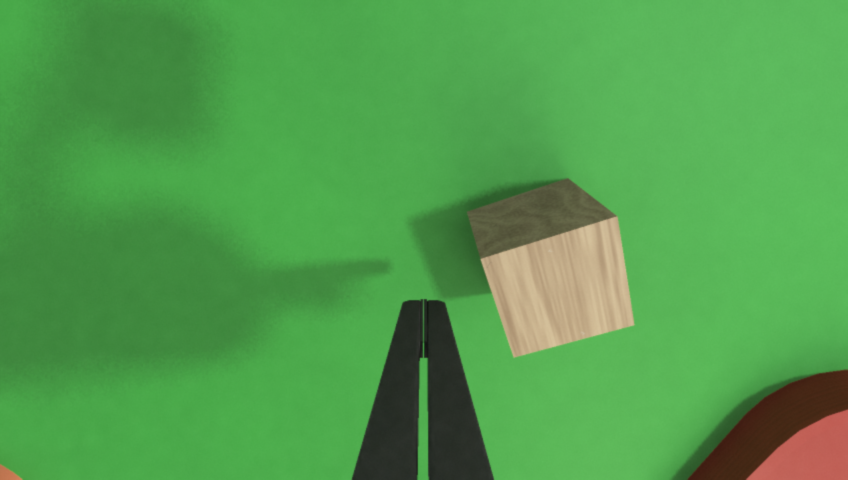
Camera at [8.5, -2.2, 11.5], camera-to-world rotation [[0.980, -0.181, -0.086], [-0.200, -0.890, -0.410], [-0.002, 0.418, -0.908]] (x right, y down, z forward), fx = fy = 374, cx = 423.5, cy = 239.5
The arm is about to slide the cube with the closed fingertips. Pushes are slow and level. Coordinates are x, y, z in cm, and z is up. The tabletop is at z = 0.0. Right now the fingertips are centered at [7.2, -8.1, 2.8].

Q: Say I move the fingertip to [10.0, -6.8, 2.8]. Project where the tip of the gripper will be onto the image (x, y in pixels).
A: [518, 246]

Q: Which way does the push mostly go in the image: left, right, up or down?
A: right

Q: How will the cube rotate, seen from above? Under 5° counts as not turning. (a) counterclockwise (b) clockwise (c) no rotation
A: b
